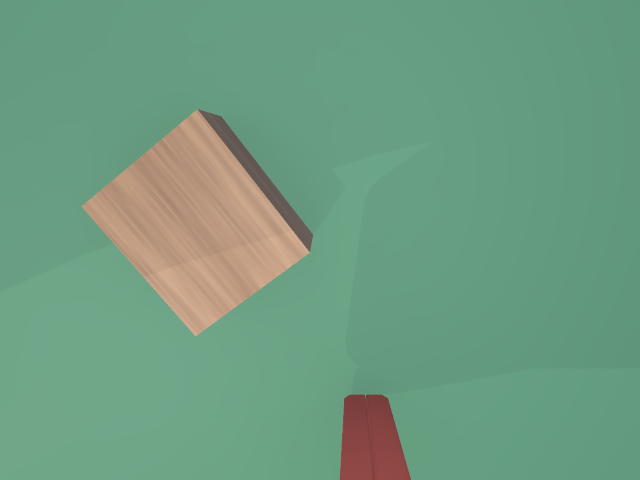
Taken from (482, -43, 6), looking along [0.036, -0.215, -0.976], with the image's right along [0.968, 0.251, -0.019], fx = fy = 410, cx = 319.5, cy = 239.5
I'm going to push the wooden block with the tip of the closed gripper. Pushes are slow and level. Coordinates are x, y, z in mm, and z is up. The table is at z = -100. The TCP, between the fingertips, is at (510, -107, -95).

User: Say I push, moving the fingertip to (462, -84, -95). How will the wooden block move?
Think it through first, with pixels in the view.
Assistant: The push goes from (365, 400) to (212, 282).
In the view, it goes mostly left.
The center of mass is at (208, 222). Projected to the push's height, it's at (214, 218).
The push's line passes below the center of mass.
Pushing left, below the center of mass, turns it clockwise.
Answer: It slides, and turns clockwise by about 20° (seen from above).

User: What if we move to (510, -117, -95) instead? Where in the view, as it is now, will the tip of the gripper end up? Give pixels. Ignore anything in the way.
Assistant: (354, 432)
